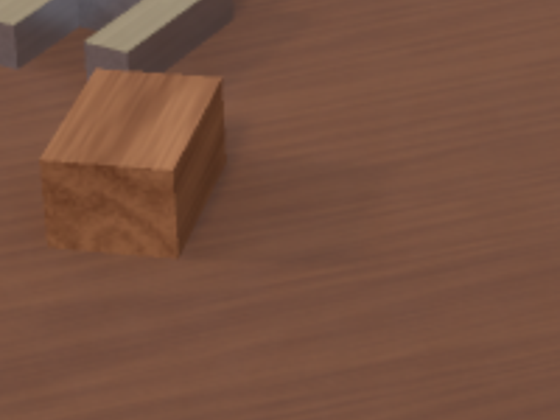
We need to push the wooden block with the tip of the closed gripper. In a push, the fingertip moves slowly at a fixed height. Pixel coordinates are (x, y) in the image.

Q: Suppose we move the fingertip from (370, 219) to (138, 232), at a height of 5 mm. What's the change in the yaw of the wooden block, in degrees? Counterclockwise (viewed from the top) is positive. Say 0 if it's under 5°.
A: -37
